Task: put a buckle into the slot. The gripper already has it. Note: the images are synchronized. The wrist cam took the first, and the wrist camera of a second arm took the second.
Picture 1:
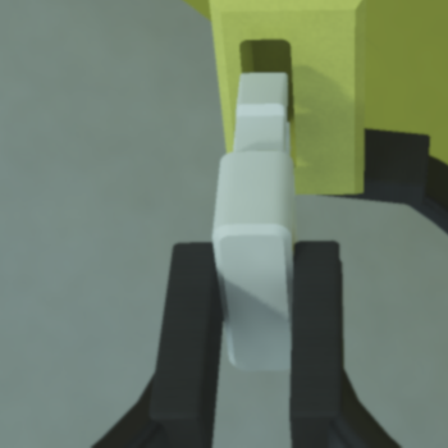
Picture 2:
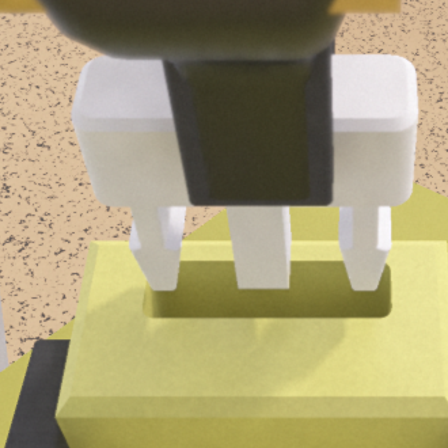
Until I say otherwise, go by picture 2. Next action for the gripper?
It's lined up and straight, so guide it straight in.
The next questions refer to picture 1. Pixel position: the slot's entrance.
(269, 108)
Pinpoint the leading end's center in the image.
(268, 133)
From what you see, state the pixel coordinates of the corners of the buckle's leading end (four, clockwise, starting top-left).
(240, 73), (287, 72), (293, 187), (250, 187)
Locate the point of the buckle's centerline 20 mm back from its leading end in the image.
(262, 229)
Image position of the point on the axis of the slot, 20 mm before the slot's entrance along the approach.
(264, 199)
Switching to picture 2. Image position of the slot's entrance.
(268, 288)
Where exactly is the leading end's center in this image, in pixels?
(265, 264)
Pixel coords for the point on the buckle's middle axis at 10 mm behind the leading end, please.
(260, 218)
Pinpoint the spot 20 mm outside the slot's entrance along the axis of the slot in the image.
(258, 198)
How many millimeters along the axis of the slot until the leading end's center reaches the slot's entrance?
6 mm
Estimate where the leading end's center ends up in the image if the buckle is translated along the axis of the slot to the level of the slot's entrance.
(268, 288)
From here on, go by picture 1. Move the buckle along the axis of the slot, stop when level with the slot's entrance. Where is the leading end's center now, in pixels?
(269, 108)
